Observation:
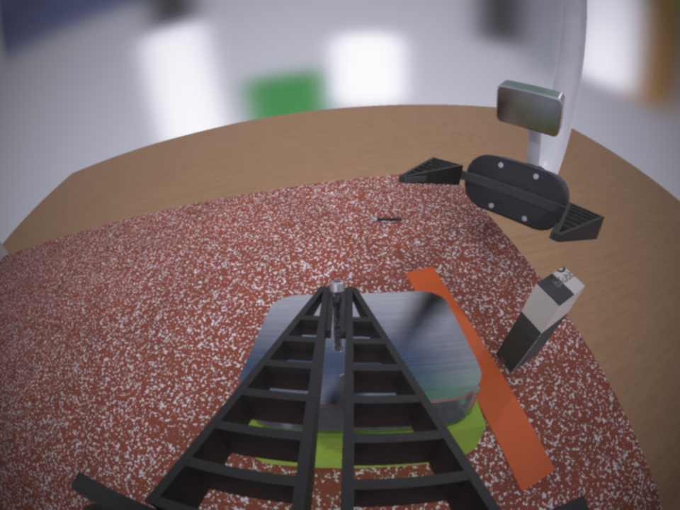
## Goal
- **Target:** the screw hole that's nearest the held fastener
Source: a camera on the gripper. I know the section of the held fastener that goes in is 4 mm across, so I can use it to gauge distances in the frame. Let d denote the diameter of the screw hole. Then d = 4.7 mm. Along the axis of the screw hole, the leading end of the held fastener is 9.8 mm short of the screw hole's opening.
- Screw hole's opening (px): (345, 377)
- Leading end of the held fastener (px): (337, 350)
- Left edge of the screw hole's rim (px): (339, 377)
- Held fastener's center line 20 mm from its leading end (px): (337, 306)
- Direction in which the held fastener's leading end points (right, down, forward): [0.01, 0.99, 0.12]
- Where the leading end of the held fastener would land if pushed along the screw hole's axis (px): (339, 366)
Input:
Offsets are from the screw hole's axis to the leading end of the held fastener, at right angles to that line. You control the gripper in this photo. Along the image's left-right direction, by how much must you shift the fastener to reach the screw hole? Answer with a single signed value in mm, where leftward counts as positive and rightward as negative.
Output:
-2 mm
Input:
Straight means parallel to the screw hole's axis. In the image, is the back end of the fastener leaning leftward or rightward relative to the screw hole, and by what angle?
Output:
Rightward, 3°
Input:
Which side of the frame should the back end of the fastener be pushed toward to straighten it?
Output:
Left
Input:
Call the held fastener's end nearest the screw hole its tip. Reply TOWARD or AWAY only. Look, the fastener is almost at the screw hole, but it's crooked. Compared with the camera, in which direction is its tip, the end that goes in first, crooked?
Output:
TOWARD
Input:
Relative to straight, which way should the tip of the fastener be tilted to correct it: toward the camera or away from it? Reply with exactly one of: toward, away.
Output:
away
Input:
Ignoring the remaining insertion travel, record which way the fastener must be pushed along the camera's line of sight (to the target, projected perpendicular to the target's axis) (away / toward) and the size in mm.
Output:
Toward, 7 mm
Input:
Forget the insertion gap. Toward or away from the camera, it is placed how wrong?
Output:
Too far away from the camera
